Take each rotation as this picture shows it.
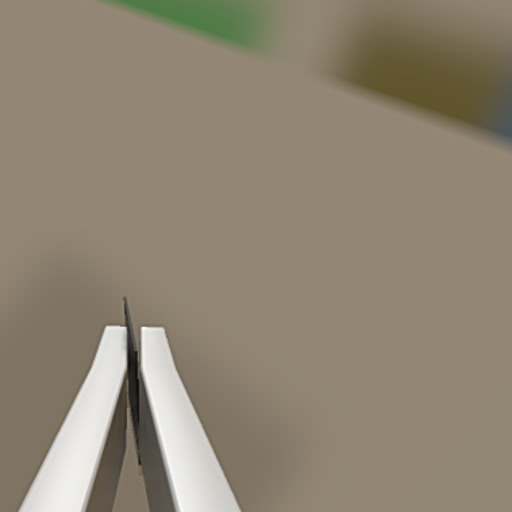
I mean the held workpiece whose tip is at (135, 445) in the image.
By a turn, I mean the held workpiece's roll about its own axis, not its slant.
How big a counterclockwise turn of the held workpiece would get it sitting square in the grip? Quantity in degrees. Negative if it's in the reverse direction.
-9.6
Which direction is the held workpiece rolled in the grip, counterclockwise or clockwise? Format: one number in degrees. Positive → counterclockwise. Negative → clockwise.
+9.6
